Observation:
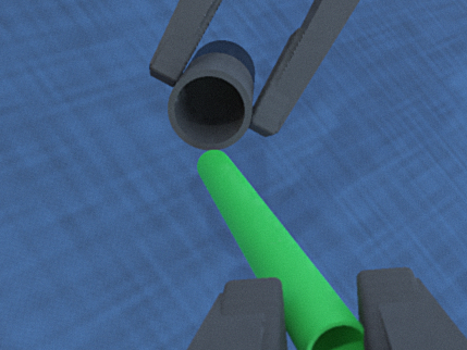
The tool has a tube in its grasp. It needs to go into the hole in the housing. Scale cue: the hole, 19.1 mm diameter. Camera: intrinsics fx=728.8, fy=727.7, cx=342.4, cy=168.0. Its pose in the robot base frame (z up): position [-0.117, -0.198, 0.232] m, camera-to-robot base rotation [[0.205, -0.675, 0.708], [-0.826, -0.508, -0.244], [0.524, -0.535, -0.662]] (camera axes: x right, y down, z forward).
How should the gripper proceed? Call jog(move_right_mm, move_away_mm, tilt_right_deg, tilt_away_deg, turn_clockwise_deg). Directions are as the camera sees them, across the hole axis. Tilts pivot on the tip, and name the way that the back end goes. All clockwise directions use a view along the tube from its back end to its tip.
jog(-5.0, -12.8, -11, 7, 0)

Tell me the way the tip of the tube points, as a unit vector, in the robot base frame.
[0.74, 0.14, -0.66]

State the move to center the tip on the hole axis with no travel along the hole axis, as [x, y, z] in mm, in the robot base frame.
[5.7, 8.4, 9.3]

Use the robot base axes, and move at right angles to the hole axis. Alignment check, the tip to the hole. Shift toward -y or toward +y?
+y

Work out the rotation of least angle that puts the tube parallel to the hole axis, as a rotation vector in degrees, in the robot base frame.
[-4, -10, -7]

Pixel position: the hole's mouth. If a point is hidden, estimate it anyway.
(209, 110)

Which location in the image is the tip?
(214, 166)

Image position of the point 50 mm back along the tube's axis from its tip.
(249, 219)

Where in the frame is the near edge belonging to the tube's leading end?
(218, 150)

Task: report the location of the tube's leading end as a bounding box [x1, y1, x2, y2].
[197, 150, 230, 182]

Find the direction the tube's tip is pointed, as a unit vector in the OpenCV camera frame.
[-0.31, -0.22, 0.92]

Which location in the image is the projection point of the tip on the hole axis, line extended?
(207, 116)

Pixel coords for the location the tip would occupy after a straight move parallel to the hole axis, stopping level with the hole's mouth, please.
(215, 158)
